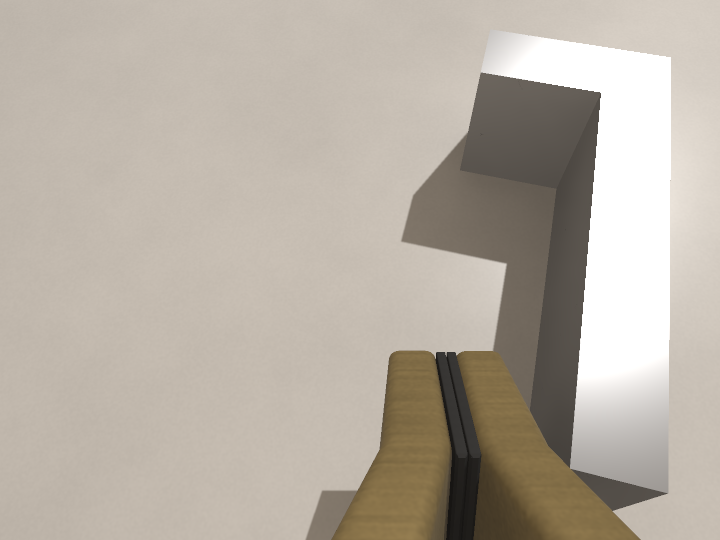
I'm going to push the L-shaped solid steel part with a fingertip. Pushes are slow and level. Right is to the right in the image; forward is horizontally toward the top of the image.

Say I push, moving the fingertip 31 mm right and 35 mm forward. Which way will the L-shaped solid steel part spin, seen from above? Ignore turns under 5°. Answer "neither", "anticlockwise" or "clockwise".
anticlockwise

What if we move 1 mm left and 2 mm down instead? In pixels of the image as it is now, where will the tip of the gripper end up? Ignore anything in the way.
(437, 409)
